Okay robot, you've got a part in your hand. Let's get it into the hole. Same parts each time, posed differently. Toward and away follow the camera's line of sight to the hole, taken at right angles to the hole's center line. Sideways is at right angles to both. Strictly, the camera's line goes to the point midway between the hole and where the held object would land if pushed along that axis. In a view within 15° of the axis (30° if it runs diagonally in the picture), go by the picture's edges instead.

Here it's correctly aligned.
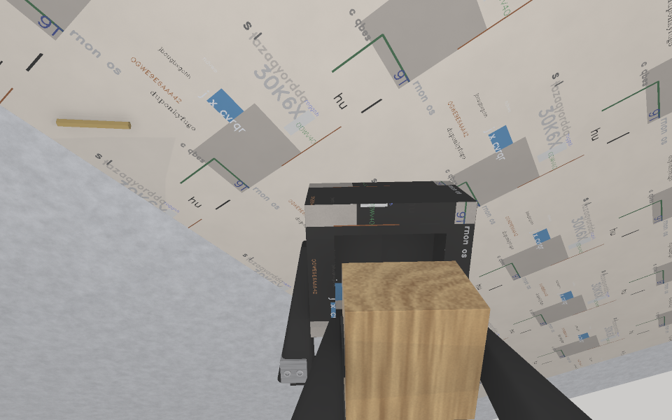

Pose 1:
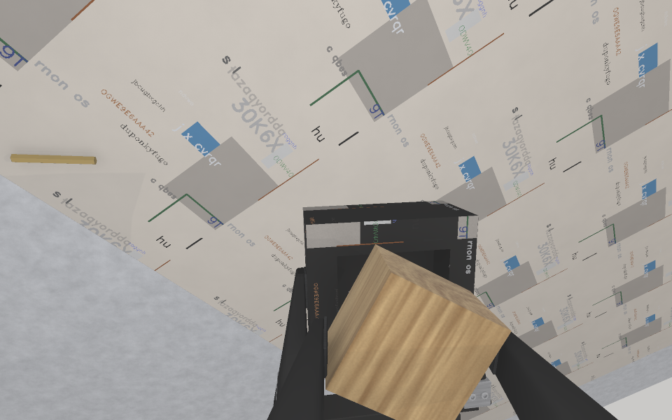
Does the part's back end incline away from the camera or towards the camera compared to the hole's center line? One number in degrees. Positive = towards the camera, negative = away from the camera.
4
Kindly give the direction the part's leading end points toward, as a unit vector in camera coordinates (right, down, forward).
[-0.04, -0.18, 0.98]
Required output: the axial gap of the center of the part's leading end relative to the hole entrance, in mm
13 mm

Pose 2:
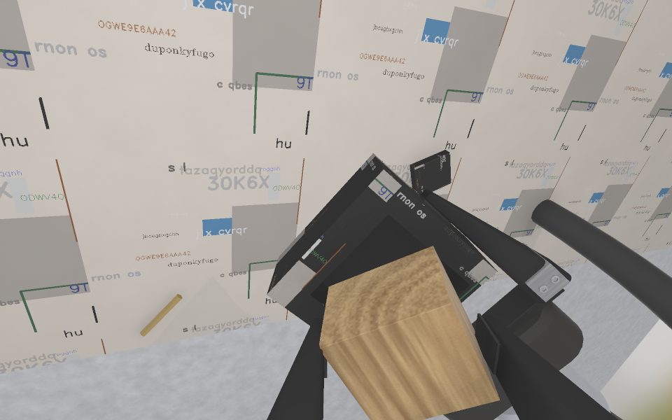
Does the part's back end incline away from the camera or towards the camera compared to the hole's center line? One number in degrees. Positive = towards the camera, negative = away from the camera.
-5
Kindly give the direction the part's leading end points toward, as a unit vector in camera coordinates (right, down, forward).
[0.09, -0.43, 0.90]
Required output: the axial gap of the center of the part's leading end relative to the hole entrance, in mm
14 mm

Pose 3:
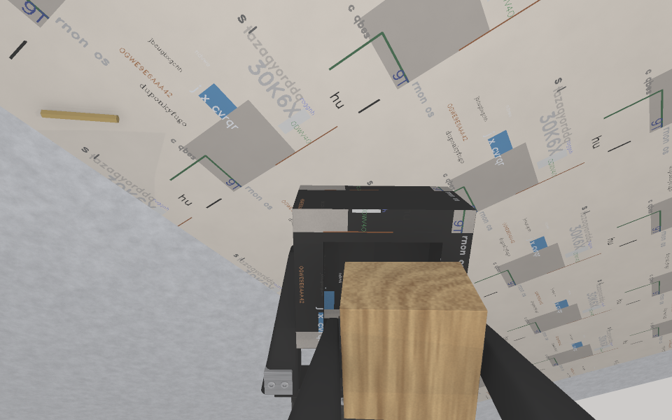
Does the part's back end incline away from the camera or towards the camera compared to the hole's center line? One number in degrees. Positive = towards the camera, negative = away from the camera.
1
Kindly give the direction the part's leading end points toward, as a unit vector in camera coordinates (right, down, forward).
[0.08, -0.32, 0.94]
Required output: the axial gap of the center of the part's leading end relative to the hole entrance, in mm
13 mm

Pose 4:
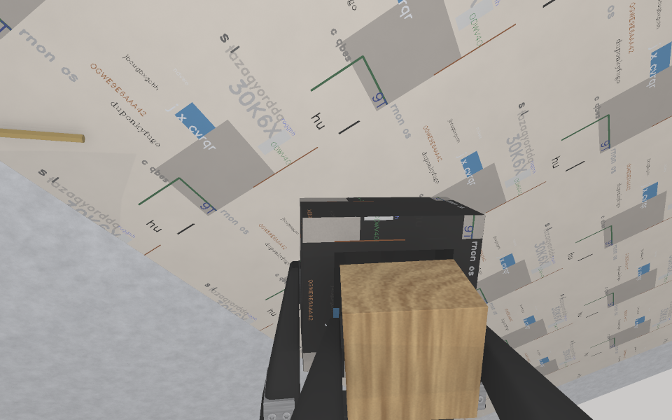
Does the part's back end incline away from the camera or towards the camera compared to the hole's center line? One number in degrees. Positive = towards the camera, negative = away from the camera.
-1
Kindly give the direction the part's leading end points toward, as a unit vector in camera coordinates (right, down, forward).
[-0.01, -0.32, 0.95]
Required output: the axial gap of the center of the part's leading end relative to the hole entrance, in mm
5 mm

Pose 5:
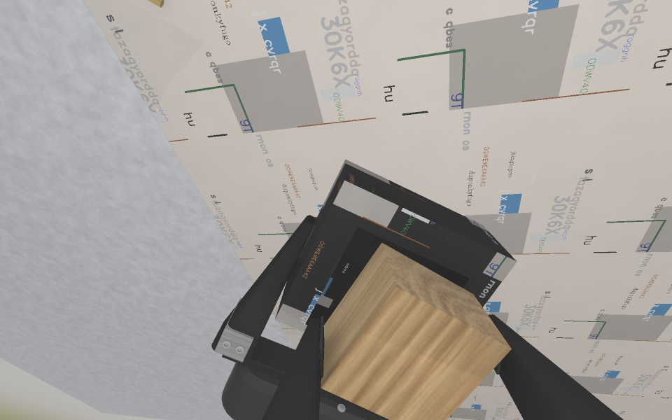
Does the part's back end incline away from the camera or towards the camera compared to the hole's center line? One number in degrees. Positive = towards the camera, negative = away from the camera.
1
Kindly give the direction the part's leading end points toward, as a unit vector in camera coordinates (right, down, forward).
[-0.01, -0.32, 0.95]
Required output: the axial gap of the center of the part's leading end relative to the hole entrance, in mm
2 mm

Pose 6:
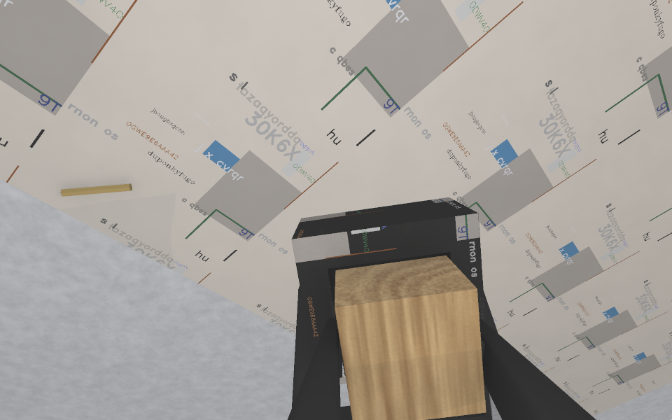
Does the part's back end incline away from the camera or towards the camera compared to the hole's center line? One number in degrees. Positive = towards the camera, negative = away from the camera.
0
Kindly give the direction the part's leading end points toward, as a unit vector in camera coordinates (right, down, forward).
[0.01, -0.20, 0.98]
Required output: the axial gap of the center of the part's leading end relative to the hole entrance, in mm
3 mm
